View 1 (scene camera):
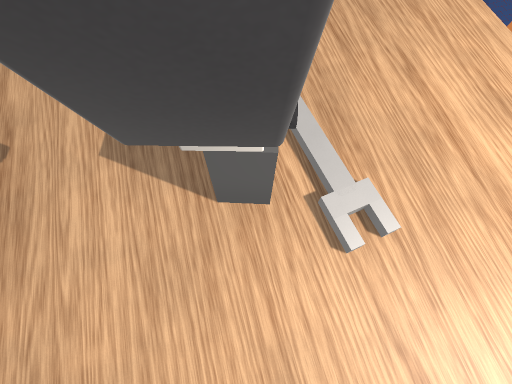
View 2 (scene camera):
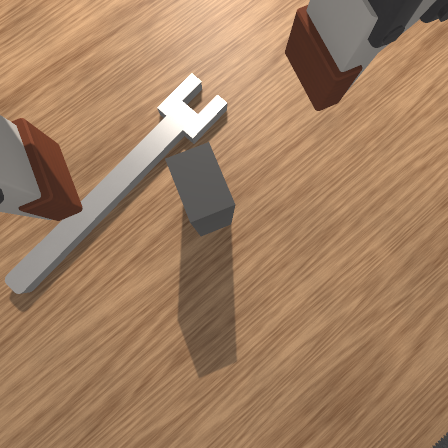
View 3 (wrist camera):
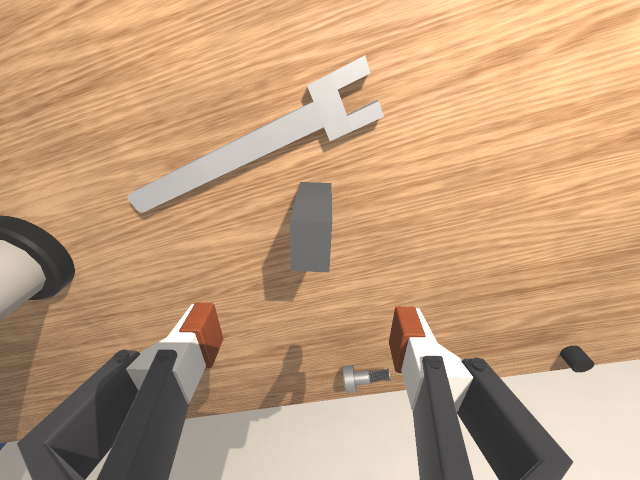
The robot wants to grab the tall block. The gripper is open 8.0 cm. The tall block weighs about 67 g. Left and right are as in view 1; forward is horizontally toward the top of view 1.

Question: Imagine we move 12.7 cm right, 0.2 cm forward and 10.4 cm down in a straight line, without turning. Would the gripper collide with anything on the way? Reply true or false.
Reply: false
